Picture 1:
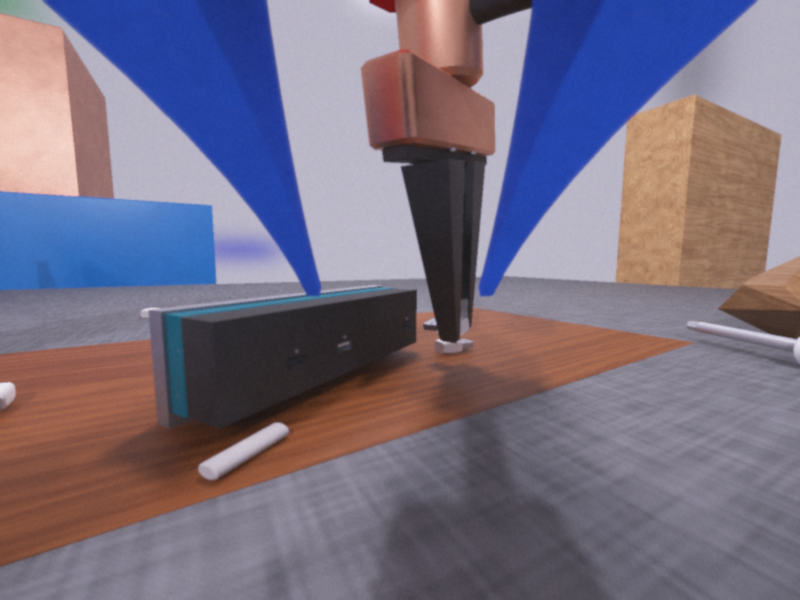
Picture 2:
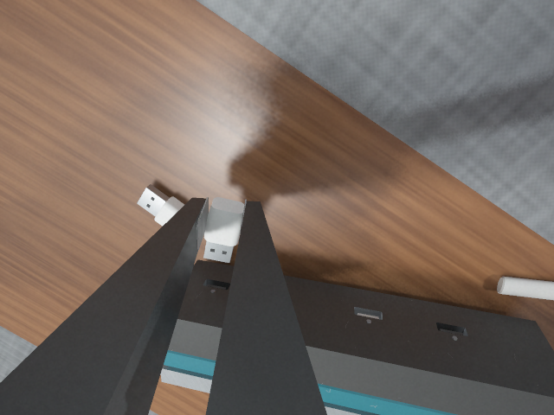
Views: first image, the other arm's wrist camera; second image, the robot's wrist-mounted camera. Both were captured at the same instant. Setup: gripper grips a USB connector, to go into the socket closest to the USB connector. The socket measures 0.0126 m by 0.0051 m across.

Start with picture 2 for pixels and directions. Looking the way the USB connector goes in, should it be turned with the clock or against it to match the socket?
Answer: With it

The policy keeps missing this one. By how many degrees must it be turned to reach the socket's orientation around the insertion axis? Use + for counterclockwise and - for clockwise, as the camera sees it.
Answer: -11°

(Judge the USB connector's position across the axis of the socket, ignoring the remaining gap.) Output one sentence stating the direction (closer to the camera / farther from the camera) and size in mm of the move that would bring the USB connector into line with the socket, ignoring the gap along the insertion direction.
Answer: Move it 3.5 mm farther from the camera.

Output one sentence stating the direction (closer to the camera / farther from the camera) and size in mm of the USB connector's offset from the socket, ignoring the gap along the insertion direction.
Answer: The USB connector is 3.5 mm closer to the camera.

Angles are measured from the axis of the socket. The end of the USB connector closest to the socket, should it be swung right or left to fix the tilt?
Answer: It should be swung right.

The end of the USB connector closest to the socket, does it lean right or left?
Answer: It leans left.

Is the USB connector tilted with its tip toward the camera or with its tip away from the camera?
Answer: It's tilted 7° with its tip away from the camera.

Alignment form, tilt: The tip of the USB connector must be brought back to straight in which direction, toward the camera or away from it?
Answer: The tip must be brought back 7° toward the camera.

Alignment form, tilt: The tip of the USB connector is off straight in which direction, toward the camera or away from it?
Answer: The tip is off straight by 7° away from the camera.
